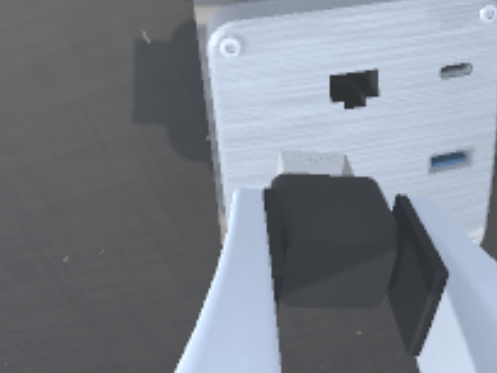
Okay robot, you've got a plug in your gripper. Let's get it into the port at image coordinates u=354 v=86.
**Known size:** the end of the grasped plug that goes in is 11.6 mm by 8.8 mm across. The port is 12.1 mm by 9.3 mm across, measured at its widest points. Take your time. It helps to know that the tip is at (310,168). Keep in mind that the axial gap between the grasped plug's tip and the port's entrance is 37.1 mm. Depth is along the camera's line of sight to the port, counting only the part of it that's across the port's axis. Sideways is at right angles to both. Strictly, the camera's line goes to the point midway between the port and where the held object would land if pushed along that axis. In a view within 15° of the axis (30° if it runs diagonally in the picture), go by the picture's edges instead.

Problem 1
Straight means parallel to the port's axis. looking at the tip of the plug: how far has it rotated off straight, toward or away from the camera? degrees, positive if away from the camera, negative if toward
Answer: +4.9°

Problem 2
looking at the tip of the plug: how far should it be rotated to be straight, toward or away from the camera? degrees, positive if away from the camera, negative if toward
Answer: -4.9°

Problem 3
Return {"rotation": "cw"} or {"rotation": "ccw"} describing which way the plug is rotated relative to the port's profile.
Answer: {"rotation": "cw"}

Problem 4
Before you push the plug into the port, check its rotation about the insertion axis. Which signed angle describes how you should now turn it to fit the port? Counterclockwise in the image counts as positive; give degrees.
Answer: +11.0°
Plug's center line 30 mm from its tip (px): (334,265)
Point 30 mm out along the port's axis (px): (391,142)
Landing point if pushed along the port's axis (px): (284,91)
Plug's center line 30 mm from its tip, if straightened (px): (344,276)
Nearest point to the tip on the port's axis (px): (402,159)
